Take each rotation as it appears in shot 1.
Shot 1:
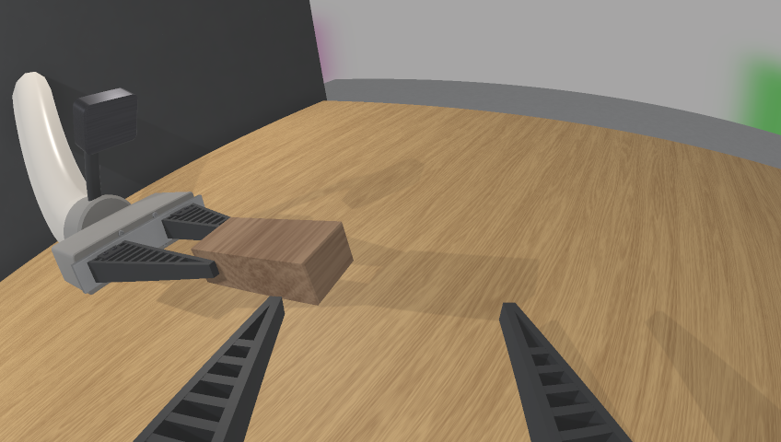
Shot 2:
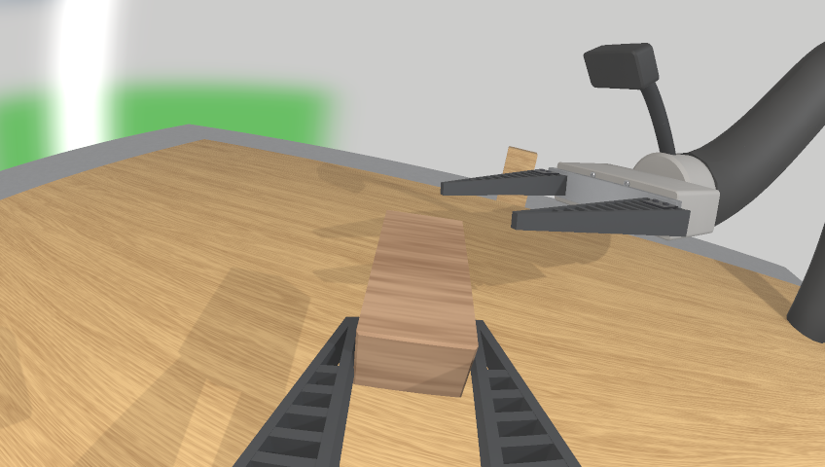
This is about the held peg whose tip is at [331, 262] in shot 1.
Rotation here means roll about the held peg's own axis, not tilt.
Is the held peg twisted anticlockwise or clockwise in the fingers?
anticlockwise
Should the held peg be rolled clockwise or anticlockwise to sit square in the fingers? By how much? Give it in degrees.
7° clockwise
